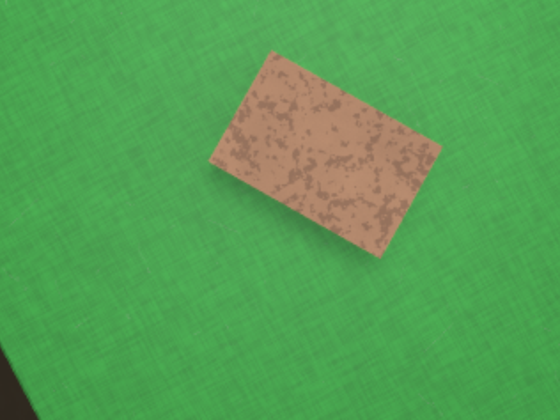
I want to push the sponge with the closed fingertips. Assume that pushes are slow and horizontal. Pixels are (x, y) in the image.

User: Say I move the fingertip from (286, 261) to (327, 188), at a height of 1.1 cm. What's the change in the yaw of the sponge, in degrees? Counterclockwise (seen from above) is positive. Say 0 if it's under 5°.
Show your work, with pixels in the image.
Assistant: In the image, it goes mostly up.
The center of mass is at (323, 153).
The push's line passes right of the center of mass.
Pushing up, right of the center of mass, turns it counterclockwise.
Answer: 16
